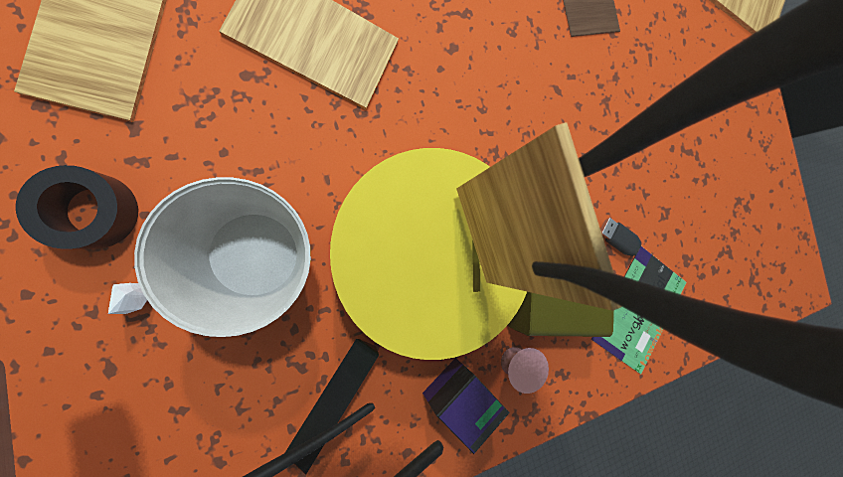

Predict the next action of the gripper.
Swing the held slat's rear end 3° away from the camera, pivoting on its leading end. Roll it 17° clockwise, as seen from its rear end. Move the held slat 0.006 m down in the image and 0.005 m away from the camera. Then guide it straight in.
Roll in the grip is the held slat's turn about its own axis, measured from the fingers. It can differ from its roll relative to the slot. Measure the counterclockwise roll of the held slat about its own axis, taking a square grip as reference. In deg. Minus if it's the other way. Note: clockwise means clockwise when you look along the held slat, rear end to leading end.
18
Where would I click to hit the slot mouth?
[476, 244]
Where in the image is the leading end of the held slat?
[474, 234]
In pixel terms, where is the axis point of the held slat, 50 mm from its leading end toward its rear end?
[516, 228]
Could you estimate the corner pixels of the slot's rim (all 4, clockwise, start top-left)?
[472, 197], [478, 197], [480, 291], [473, 292]
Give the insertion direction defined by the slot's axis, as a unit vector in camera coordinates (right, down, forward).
[-0.24, 0.03, 0.97]
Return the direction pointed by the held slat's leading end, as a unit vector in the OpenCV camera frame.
[-0.19, 0.04, 0.98]
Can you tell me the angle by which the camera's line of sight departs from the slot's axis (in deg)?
23°
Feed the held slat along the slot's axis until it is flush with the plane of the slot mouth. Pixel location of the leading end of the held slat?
[468, 235]
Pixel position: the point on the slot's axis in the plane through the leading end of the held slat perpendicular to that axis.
[483, 244]
